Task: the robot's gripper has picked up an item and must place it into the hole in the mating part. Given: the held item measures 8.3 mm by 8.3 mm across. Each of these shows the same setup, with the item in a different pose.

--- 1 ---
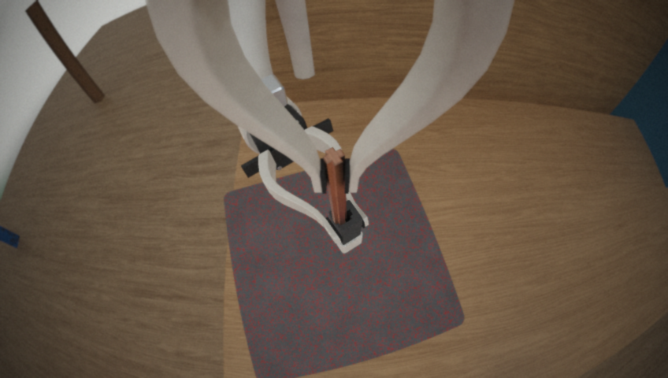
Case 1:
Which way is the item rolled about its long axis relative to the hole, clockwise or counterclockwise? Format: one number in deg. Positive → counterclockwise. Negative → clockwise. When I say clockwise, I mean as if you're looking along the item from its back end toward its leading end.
-3
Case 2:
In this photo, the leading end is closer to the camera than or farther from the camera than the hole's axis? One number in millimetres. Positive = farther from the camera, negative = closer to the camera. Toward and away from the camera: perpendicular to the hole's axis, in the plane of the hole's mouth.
-3.0
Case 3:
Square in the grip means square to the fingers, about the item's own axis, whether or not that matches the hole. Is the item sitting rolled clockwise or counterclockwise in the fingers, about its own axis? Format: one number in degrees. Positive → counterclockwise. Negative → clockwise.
29
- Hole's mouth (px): [345, 215]

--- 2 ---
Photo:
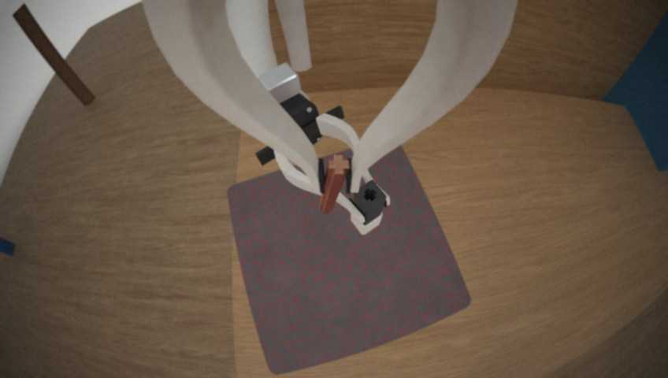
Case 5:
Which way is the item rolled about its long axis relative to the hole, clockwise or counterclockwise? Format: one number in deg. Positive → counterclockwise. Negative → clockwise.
-32
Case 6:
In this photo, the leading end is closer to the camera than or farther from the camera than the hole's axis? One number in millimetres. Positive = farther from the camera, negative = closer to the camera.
-11.1
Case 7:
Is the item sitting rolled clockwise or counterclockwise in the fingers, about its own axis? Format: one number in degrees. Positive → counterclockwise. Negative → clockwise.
2
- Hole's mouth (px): [370, 194]

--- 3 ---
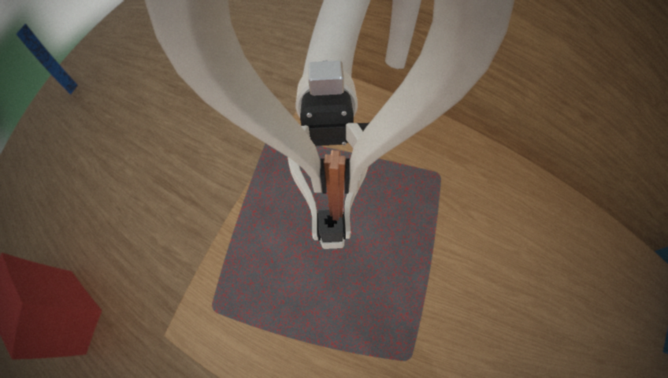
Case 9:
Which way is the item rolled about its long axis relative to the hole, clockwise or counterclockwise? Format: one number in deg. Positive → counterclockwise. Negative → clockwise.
-10
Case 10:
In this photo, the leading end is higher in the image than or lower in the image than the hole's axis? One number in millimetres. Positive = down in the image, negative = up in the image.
-1.4
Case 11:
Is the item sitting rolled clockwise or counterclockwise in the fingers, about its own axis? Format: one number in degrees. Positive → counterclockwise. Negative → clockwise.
-7
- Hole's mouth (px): [330, 221]

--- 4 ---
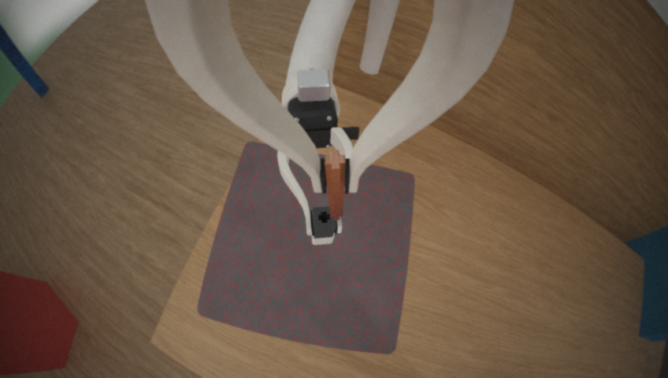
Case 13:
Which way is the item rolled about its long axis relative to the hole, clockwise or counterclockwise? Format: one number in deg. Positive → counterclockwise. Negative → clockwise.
-2
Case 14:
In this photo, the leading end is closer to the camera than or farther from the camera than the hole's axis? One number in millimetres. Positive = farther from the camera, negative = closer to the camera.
-5.1
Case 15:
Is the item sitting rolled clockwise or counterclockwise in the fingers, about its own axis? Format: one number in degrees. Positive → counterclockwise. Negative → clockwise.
4
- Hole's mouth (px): [324, 217]

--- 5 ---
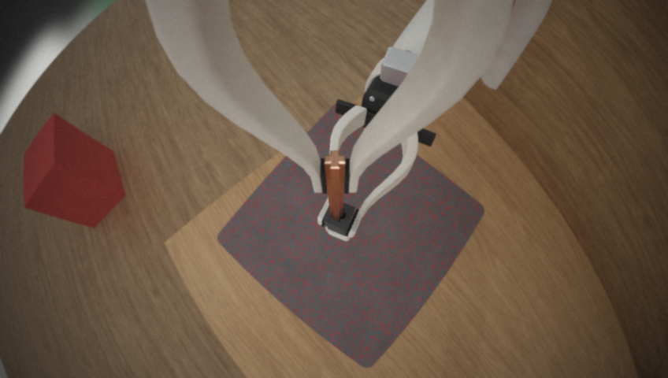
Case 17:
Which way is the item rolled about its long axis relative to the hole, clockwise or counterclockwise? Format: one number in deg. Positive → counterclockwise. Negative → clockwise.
23
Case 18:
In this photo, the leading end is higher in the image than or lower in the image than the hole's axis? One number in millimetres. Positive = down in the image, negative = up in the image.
0.7
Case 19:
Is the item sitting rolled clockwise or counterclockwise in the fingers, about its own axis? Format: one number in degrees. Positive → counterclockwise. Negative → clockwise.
0
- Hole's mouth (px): [338, 213]
